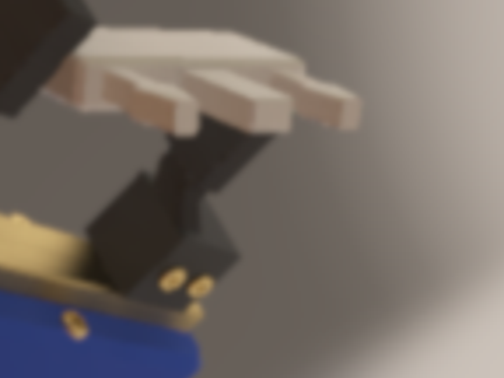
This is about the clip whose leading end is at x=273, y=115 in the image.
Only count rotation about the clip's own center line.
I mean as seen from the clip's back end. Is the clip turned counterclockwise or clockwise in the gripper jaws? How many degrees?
Clockwise, 19°
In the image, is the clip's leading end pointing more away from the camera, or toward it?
Toward
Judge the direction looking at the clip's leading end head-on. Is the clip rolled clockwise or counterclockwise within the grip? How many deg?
Counterclockwise, 19°
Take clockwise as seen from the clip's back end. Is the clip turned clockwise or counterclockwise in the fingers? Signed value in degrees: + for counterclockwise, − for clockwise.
-19
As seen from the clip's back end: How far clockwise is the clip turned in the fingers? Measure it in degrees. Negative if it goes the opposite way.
19
